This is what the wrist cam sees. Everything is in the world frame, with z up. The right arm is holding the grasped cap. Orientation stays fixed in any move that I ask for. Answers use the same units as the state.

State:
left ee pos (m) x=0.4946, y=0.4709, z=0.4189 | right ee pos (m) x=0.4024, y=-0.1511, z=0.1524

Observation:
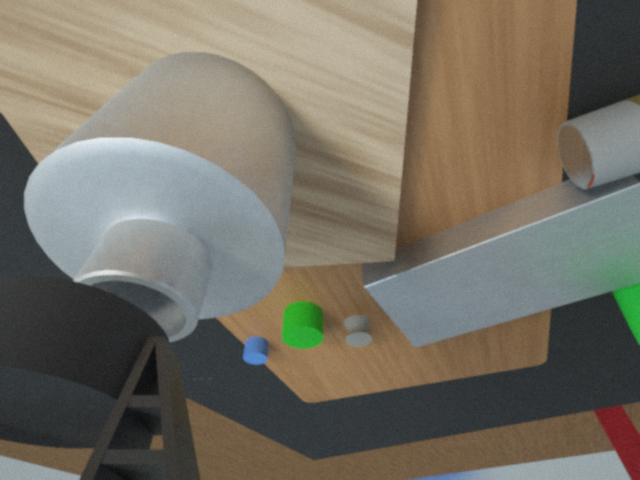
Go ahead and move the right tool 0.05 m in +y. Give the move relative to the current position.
x=0.0000, y=0.0500, z=0.0000
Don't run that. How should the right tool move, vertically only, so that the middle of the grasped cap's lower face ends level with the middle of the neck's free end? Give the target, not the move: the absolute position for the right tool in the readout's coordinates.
x=0.4024, y=-0.1511, z=0.1371
